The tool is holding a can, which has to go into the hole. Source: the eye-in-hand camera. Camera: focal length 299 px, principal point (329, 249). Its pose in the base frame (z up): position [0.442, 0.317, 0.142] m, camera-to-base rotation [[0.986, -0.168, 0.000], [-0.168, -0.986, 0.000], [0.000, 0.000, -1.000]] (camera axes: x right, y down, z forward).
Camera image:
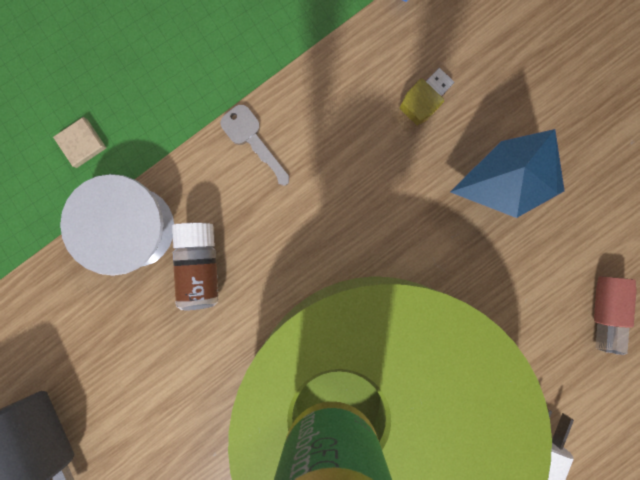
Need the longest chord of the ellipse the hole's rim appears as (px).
95 px
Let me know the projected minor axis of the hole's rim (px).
94 px
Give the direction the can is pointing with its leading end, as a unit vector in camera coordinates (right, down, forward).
[0.00, 0.15, 0.99]
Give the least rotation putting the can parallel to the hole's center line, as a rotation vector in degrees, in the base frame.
[9, -2, 0]
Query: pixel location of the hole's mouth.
(339, 420)
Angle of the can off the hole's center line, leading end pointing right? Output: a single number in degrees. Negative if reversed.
0
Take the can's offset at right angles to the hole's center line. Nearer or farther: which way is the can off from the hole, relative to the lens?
Farther
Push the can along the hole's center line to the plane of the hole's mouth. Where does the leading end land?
(331, 429)
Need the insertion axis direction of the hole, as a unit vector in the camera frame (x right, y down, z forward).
[0.00, 0.00, 1.00]
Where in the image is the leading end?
(331, 449)
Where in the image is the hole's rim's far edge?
(340, 468)
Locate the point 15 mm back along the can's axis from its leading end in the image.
(332, 471)
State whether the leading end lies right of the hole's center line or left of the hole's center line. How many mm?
left, 4 mm
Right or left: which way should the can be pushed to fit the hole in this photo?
It should be pushed to the right.
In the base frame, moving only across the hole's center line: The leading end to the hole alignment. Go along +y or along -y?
+y
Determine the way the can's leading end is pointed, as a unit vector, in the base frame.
[-0.03, -0.15, -0.99]
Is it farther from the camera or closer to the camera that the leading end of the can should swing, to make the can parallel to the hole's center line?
closer
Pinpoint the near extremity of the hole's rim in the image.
(337, 373)
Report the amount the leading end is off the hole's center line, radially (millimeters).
5 mm
